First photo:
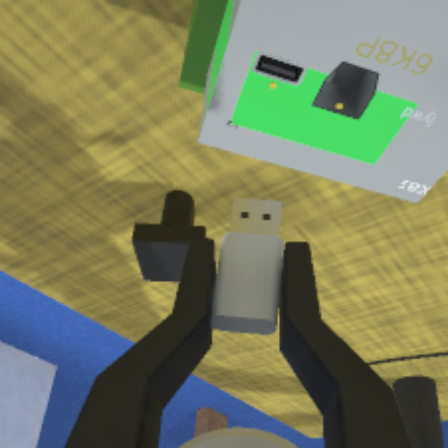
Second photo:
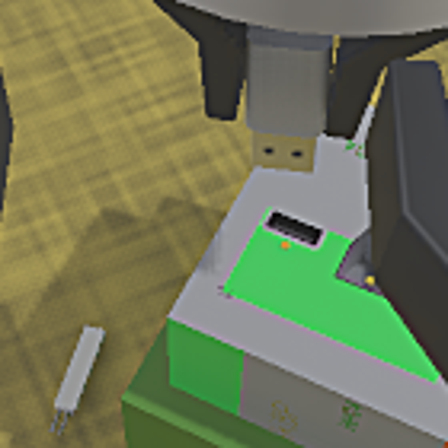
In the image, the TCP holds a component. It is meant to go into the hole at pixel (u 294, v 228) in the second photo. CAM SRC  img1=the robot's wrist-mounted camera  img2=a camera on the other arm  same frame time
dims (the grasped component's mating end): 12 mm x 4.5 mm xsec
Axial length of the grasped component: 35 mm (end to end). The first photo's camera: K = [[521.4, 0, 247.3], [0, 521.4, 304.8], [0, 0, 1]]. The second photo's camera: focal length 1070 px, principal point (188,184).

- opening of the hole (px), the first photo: (279,69)
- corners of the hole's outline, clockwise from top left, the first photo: (260,54), (304,68), (297,83), (255,69)
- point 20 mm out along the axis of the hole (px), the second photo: (302,176)
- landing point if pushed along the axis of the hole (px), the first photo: (263,101)
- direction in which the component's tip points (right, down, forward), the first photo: [0.10, -0.85, 0.51]
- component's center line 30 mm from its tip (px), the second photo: (289,53)
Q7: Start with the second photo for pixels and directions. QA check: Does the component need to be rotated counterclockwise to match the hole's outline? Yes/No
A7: No
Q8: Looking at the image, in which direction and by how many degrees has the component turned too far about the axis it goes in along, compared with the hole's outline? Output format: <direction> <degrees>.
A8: counterclockwise 16
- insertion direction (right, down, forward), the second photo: [0.00, 0.58, 0.81]
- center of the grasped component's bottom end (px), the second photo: (283,161)
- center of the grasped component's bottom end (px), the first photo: (257,204)
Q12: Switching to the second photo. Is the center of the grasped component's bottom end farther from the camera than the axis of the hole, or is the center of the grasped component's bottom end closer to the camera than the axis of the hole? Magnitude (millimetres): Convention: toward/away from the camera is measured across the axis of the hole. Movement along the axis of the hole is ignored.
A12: closer, 10.8 mm
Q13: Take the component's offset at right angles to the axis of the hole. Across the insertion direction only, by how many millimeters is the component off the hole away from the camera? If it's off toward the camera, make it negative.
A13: -10.8 mm
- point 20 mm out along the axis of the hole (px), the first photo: (277,119)
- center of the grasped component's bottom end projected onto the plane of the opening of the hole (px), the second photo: (270,265)
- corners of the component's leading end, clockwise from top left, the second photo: (254,148), (316,156), (313,174), (250,167)
